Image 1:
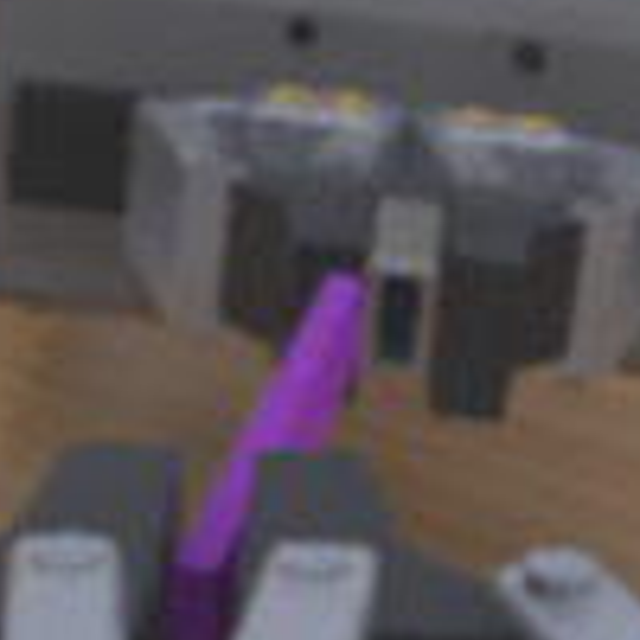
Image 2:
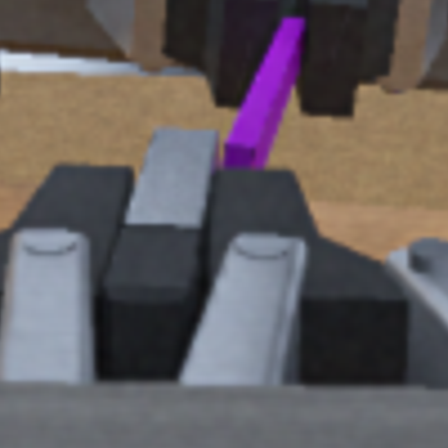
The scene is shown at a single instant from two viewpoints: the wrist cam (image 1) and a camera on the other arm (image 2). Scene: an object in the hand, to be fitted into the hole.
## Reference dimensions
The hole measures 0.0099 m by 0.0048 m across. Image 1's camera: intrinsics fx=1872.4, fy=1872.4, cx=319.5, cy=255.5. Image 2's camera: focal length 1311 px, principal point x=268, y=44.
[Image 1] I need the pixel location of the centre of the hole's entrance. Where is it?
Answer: x=397, y=320

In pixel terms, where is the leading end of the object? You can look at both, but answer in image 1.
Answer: x=344, y=315

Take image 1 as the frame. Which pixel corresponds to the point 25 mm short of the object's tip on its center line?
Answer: x=304, y=397

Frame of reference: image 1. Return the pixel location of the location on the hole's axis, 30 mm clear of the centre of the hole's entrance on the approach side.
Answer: x=387, y=417

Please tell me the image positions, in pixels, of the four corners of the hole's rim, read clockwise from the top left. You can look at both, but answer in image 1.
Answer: x=381, y=274, x=425, y=279, x=414, y=366, x=370, y=361

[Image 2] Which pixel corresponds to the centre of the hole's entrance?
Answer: x=185, y=179

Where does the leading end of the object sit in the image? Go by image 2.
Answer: x=236, y=180

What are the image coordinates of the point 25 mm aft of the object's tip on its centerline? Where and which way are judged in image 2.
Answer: x=260, y=119

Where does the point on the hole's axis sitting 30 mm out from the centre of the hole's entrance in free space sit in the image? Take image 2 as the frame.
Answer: x=203, y=101

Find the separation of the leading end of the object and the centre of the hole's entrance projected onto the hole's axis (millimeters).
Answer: 0.4

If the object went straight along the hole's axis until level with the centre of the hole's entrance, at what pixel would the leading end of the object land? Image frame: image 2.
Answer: x=235, y=181

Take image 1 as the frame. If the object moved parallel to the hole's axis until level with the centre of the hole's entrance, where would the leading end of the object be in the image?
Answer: x=344, y=314

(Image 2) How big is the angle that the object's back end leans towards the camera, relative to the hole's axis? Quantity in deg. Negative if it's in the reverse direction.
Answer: -0.9

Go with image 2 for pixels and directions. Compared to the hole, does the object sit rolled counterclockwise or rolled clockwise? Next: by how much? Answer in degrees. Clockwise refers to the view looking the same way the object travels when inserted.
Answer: 4.5 degrees counterclockwise

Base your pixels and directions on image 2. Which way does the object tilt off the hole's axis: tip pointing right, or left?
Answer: Left

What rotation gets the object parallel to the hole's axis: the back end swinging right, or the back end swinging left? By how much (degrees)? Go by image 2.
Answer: 5.3 degrees left
